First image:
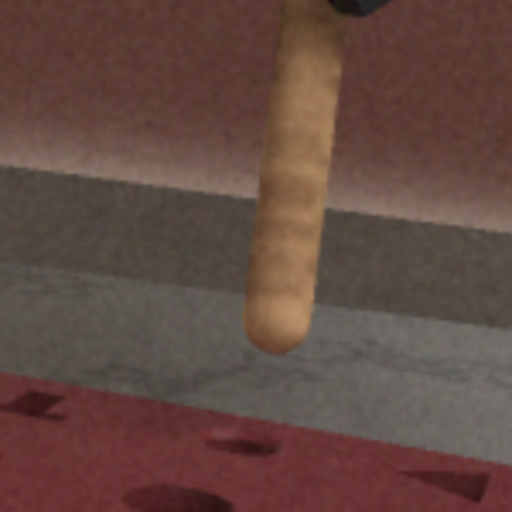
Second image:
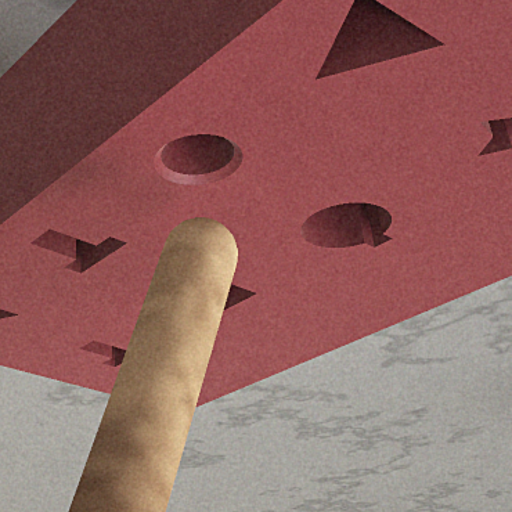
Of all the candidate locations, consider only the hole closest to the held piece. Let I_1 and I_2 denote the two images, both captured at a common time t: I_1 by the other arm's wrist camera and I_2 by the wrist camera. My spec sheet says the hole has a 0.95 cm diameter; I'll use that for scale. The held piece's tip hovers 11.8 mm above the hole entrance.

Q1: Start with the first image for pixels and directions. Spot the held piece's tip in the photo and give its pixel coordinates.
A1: (272, 352)
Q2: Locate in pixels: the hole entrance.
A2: (239, 441)
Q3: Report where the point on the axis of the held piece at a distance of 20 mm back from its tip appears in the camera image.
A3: (291, 196)
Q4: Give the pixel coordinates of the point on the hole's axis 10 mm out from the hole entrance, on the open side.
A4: (249, 365)
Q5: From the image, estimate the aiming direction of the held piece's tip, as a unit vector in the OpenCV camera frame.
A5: [-0.12, 0.99, -0.03]
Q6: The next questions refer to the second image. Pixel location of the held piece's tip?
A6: (208, 227)
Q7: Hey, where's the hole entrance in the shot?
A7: (198, 160)
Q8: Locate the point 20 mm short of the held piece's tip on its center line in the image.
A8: (164, 366)
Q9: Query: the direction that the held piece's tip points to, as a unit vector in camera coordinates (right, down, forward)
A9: [0.33, -0.71, 0.63]
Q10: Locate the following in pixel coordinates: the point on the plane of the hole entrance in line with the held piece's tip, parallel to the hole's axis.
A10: (201, 147)
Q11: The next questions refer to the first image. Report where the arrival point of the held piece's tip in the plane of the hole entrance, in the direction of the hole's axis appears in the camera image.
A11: (261, 442)
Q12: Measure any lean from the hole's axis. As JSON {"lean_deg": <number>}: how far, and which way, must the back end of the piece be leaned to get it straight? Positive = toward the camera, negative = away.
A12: {"lean_deg": 21.1}
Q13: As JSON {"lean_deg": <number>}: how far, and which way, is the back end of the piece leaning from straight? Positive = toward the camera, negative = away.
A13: {"lean_deg": -21.1}
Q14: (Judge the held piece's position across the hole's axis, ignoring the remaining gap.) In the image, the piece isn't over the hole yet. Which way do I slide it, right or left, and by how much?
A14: Left, 3 mm
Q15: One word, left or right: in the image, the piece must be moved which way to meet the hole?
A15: left
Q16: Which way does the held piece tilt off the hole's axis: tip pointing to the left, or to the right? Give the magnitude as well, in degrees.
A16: 0.0°
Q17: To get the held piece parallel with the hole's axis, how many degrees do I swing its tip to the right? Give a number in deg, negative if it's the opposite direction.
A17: 0.0
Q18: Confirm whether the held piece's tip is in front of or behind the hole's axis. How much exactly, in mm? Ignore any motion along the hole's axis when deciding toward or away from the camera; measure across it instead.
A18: behind, 1 mm
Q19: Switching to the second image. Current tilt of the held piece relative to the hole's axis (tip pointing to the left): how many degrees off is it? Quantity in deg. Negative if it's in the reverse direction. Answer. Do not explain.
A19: -17.5
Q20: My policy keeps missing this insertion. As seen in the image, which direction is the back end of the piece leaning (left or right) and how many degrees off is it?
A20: Left, 17.5 degrees
